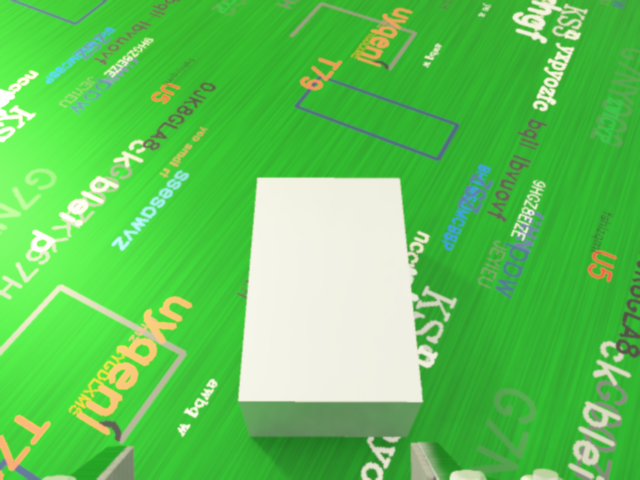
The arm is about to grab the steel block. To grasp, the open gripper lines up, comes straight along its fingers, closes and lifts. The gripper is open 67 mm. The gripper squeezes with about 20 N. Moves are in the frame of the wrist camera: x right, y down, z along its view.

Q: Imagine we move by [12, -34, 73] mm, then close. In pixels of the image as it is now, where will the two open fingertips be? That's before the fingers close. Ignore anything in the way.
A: [231, 302] and [413, 300]

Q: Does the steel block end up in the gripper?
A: Yes.

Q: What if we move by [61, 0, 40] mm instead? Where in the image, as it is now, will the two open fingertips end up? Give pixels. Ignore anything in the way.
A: [372, 422] and [586, 419]

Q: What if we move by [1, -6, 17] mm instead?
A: [158, 428] and [404, 425]

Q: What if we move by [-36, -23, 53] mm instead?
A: [79, 339] and [279, 337]

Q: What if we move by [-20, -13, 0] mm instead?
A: [51, 422] and [328, 419]

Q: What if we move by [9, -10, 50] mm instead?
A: [210, 381] and [413, 378]

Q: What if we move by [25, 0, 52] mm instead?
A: [260, 410] and [461, 408]
